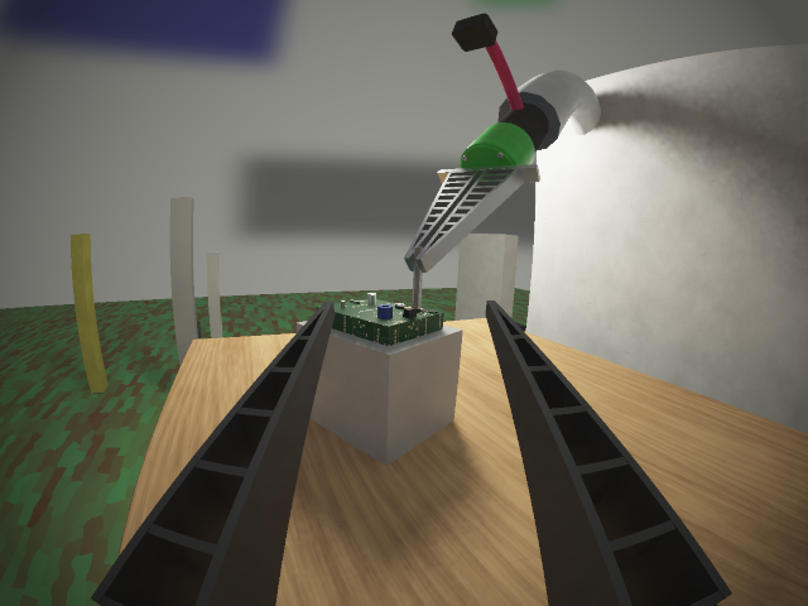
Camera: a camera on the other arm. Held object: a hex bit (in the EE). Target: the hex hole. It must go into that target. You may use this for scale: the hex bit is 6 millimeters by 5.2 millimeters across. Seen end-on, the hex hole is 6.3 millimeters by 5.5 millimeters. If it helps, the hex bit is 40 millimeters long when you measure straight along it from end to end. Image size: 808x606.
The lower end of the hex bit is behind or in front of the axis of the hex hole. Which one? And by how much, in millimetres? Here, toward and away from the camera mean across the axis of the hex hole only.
Hard to tell from this view: somewhere between 28 mm in front and 9 mm in front. I'd look again from closer, or from another side.

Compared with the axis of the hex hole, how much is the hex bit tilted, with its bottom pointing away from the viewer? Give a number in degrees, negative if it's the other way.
0

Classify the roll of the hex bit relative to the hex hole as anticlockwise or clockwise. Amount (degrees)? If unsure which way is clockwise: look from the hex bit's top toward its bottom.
Unclear from this view: somewhere between 8 degrees clockwise and 56 degrees anticlockwise. I'd look again from closer, or from another side.

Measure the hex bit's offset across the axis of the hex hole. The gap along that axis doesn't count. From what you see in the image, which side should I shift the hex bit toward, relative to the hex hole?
The left
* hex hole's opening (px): [385, 306]
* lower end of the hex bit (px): [416, 308]
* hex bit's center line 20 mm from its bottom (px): [417, 278]
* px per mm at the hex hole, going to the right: 1.4
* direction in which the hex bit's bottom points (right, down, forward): [-0.04, 0.98, 0.18]
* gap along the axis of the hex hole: 3 mm
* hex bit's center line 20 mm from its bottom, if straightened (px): [417, 278]
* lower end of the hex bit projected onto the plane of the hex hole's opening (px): [416, 312]
